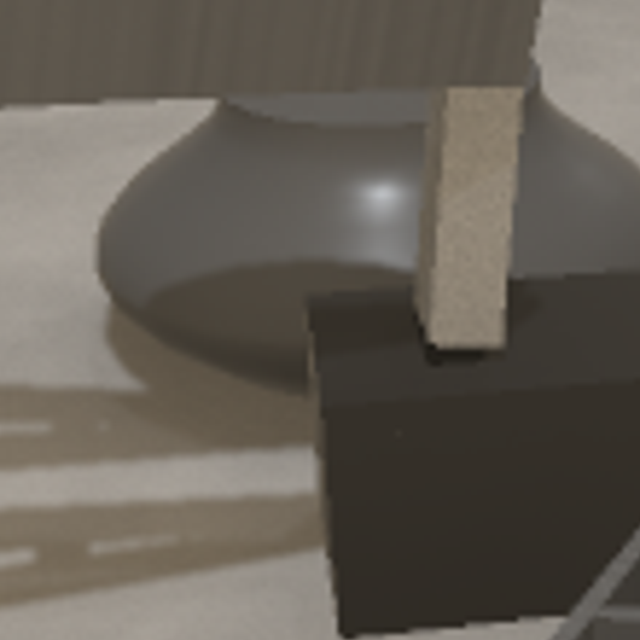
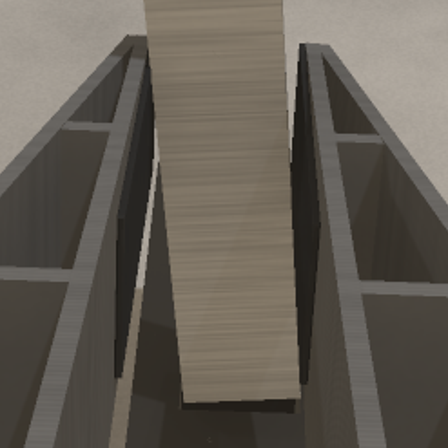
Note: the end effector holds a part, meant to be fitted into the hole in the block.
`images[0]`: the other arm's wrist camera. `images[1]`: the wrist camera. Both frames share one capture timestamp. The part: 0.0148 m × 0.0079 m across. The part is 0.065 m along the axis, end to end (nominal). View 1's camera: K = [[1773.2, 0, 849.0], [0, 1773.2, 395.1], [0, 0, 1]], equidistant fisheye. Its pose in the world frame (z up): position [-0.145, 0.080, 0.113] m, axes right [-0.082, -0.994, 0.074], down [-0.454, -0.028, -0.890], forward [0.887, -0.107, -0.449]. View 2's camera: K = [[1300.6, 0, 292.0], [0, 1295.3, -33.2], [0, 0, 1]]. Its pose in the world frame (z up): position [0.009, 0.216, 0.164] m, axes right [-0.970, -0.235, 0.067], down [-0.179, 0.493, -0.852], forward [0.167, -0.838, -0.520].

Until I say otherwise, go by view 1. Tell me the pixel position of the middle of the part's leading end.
(456, 323)
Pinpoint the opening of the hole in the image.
(456, 333)
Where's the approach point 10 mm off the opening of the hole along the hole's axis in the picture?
(455, 250)
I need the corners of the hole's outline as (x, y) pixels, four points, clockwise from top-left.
(411, 307), (484, 302), (505, 359), (427, 366)
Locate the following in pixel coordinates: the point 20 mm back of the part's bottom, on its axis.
(469, 147)
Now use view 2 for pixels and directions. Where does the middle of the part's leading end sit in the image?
(242, 378)
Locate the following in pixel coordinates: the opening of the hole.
(240, 384)
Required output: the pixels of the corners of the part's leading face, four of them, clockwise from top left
(187, 359), (299, 354), (300, 398), (183, 402)
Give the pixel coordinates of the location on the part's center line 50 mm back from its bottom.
(218, 41)
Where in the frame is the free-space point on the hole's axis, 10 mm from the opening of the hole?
(244, 330)
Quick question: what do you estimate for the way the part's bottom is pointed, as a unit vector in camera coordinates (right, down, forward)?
[0.04, 0.90, 0.43]
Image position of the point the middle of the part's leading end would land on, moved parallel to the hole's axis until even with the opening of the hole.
(242, 385)
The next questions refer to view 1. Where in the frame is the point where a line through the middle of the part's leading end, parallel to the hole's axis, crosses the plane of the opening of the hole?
(457, 334)
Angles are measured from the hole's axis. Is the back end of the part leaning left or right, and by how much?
Right, 5°
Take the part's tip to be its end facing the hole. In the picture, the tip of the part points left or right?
left
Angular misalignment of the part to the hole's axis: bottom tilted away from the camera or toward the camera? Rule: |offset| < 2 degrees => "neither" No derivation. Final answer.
Toward
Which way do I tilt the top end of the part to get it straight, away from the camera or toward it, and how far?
Toward the camera, 7 degrees
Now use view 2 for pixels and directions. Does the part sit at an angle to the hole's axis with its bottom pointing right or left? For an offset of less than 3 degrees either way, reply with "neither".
Right
